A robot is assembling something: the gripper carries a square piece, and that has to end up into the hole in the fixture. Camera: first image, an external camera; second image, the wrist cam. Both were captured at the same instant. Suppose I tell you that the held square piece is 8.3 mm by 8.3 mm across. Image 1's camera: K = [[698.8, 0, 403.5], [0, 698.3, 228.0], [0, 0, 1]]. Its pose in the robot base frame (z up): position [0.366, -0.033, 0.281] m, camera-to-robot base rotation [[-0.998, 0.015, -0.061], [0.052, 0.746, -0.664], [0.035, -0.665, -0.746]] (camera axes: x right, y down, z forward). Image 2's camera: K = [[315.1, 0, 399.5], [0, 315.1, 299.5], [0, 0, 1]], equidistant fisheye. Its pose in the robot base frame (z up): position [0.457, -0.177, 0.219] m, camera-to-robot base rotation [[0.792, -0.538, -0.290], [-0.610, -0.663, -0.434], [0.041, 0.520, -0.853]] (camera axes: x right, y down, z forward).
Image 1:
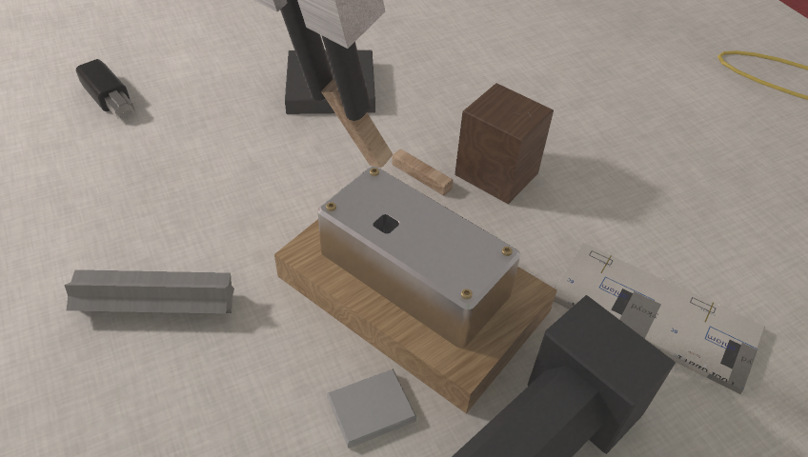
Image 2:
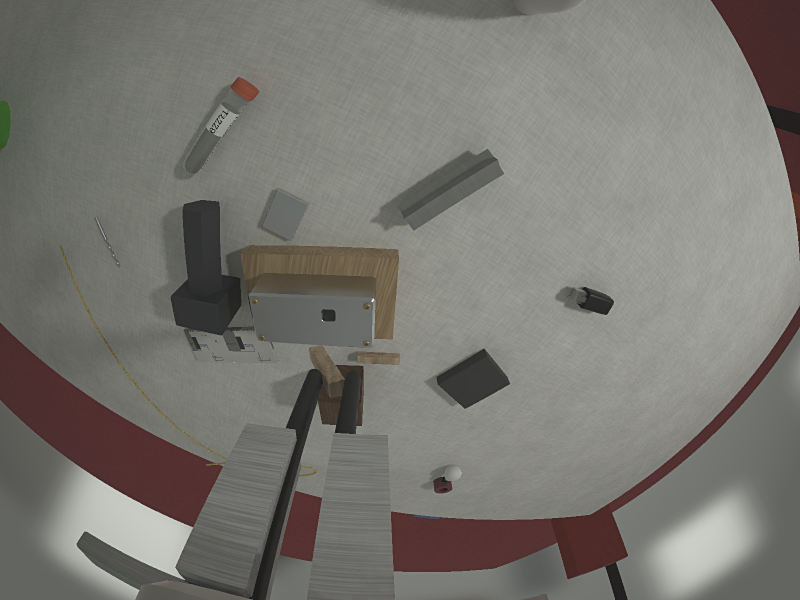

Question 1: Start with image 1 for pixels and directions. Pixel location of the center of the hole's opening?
(386, 223)

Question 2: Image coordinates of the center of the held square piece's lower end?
(381, 159)

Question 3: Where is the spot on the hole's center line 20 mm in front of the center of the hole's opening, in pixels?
(386, 192)

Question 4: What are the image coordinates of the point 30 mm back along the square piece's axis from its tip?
(344, 102)

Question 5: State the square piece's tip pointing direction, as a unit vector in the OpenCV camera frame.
[0.44, 0.65, 0.62]

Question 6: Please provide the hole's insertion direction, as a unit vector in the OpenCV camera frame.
[-0.04, 0.67, 0.75]

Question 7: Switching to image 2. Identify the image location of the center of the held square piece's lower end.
(316, 352)

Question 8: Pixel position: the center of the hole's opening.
(328, 315)

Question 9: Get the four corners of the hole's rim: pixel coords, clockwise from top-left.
(320, 309), (335, 310), (335, 321), (321, 321)

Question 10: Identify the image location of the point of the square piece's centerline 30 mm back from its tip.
(332, 379)

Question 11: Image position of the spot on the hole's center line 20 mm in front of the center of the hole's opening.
(323, 334)

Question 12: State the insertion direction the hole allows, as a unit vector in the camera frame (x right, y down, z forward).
[-0.04, -0.52, 0.85]

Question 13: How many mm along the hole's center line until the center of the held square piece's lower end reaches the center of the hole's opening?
41.8 mm

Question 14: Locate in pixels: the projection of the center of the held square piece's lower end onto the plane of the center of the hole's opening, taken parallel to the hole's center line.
(327, 310)

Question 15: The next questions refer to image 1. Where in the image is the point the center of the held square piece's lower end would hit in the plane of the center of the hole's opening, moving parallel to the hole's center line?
(380, 229)

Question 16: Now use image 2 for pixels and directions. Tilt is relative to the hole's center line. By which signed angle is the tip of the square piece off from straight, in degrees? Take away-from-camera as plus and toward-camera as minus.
+21°

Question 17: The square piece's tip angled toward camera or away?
away

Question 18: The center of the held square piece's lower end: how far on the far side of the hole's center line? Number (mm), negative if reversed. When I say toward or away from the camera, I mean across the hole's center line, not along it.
-4.0

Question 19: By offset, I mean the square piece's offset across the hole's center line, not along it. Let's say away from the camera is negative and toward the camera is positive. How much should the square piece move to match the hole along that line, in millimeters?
-4.0 mm

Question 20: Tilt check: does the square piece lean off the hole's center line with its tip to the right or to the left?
Left

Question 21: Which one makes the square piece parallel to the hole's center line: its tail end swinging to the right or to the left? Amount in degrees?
Left, 20°

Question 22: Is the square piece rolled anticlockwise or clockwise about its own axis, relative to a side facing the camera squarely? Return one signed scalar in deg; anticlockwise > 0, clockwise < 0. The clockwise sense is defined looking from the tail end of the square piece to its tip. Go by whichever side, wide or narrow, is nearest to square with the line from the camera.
-21

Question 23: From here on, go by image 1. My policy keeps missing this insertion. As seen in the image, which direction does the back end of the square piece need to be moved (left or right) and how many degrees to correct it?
Right, 28 degrees
